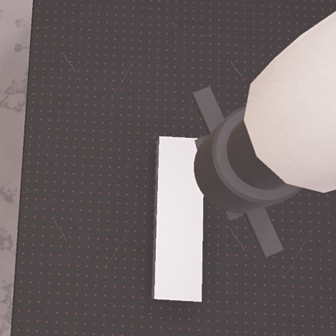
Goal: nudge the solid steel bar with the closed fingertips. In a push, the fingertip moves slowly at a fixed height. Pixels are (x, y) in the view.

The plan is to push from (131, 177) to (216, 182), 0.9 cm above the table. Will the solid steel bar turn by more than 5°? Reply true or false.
true
